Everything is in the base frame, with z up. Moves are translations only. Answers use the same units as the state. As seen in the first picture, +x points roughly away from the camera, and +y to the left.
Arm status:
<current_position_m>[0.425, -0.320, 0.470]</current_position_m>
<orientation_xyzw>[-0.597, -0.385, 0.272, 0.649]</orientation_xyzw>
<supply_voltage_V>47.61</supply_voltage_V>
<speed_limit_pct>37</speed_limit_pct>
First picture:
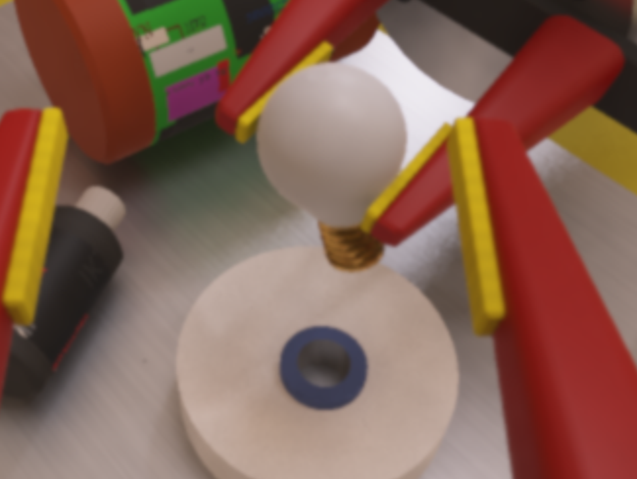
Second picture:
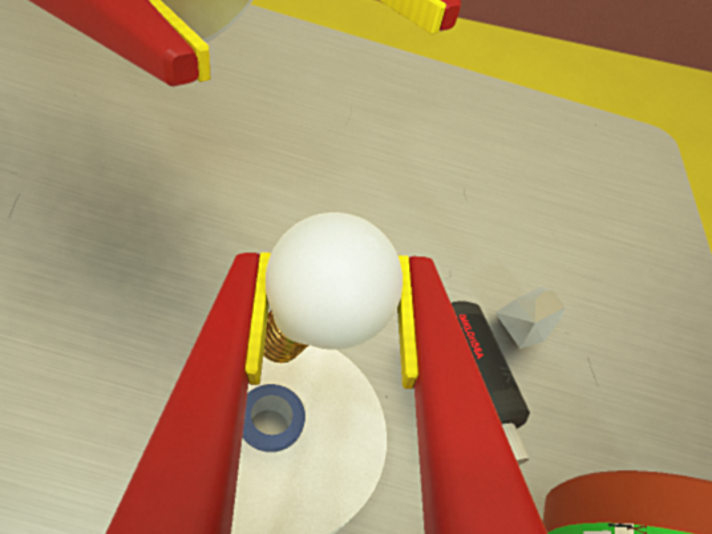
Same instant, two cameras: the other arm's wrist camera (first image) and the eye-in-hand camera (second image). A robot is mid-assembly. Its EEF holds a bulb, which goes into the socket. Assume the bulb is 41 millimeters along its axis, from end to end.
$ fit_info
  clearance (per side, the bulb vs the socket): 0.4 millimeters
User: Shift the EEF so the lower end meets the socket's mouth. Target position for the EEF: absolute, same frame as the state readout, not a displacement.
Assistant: [0.426, -0.317, 0.425]

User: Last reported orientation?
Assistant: [-0.597, -0.385, 0.272, 0.649]
